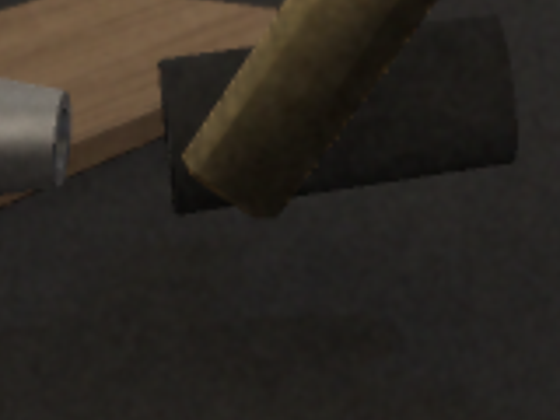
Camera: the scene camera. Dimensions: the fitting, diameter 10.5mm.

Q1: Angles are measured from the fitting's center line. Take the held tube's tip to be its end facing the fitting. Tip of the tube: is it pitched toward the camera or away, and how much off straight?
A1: Toward, 8.9°
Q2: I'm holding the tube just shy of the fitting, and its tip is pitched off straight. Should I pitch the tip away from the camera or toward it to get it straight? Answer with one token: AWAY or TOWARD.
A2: AWAY
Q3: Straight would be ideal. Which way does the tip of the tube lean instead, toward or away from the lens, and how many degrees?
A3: Toward the lens, 8.9°
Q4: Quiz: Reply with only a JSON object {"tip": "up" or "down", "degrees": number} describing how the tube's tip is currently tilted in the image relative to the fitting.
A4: {"tip": "down", "degrees": 9.7}
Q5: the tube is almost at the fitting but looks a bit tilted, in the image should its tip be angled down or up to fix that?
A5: its tip should be angled up.
